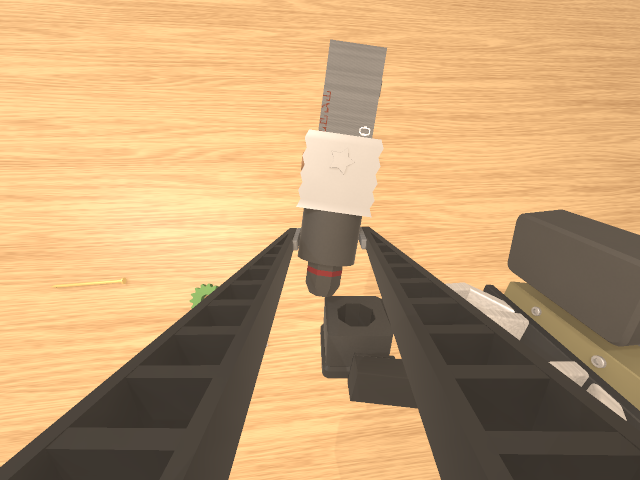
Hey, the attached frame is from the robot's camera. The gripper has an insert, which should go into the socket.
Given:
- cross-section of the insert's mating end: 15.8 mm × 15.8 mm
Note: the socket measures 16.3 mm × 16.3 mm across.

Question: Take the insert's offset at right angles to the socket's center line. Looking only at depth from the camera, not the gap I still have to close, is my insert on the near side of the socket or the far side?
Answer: It's on the far side.
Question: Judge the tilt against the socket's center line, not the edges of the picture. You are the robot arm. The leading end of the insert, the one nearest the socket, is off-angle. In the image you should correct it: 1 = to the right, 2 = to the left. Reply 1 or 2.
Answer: 1
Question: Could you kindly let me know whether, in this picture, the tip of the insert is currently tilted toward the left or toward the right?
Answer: The tip is tilted toward the left.
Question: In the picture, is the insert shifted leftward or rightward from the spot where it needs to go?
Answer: It's shifted leftward.
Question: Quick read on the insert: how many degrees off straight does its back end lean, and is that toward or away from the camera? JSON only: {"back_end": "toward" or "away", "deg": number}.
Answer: {"back_end": "away", "deg": 13}
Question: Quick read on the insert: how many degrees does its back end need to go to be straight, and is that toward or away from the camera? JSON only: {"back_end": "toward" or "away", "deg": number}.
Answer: {"back_end": "toward", "deg": 13}
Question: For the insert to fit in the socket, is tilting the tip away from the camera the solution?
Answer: Yes
